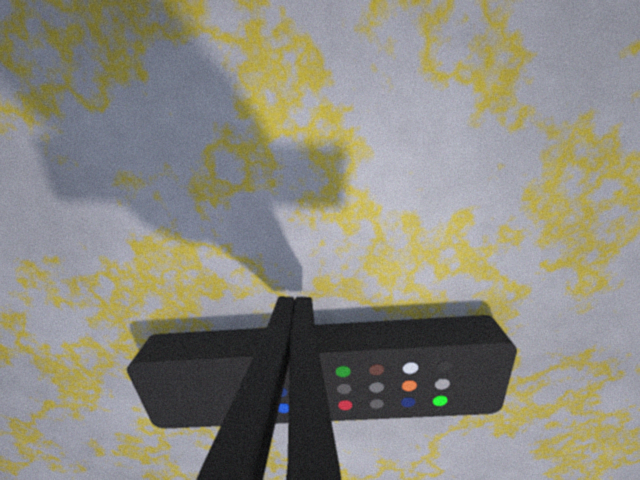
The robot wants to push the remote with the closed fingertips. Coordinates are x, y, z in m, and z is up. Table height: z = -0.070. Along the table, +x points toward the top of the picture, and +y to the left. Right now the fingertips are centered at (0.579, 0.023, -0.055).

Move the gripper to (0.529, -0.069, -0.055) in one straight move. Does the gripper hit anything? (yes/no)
yes

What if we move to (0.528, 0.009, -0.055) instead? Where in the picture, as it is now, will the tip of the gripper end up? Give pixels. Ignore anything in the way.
(326, 389)
